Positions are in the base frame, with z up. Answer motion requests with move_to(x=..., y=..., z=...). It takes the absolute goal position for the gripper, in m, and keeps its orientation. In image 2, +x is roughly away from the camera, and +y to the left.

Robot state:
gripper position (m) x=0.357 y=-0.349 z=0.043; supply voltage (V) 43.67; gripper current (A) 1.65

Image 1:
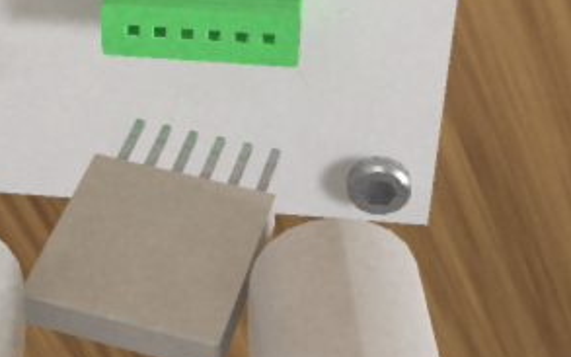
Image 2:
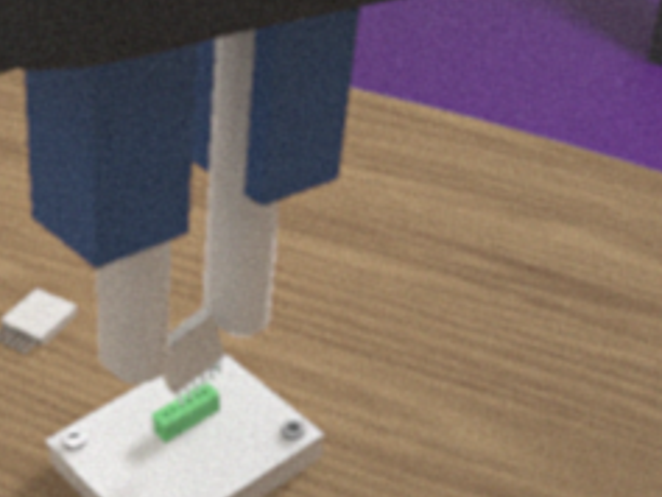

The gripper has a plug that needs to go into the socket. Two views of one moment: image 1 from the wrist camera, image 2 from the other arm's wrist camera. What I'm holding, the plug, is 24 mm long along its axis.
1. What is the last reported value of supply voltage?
43.67 V
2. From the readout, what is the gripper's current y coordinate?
-0.349 m
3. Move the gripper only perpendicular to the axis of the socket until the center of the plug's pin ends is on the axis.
move_to(x=0.360, y=-0.345, z=0.043)
